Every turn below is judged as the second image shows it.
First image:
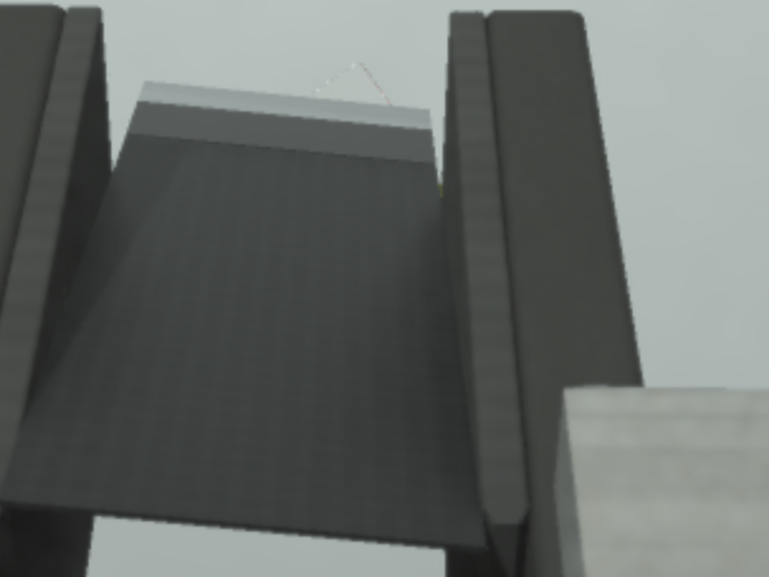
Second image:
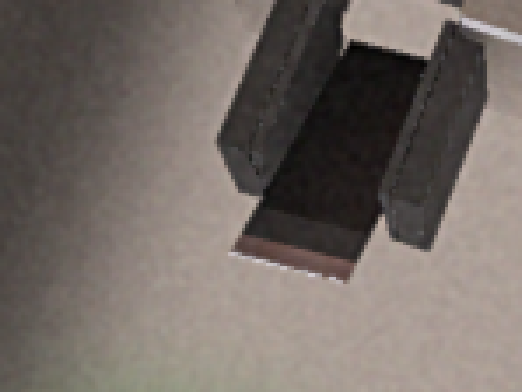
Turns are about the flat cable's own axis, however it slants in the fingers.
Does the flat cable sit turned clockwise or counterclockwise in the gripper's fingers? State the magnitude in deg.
counterclockwise, 5°
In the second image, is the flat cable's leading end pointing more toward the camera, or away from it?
toward
